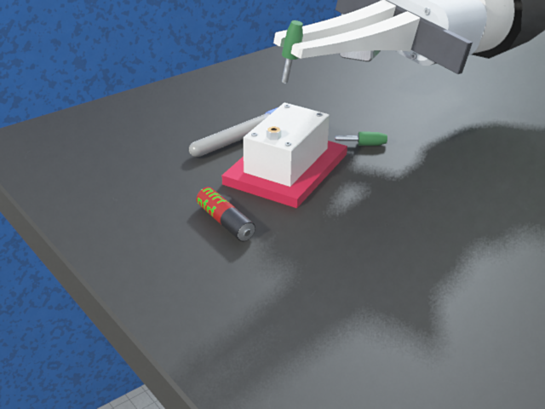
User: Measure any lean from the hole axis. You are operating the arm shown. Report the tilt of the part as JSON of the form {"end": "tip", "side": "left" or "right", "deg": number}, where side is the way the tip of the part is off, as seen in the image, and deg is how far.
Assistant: {"end": "tip", "side": "left", "deg": 9.7}

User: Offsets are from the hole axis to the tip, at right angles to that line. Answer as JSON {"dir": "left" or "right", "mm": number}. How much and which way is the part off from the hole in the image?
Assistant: {"dir": "right", "mm": 6}

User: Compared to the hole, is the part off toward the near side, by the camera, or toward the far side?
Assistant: Toward the near side, 23 mm.

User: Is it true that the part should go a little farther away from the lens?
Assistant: Yes
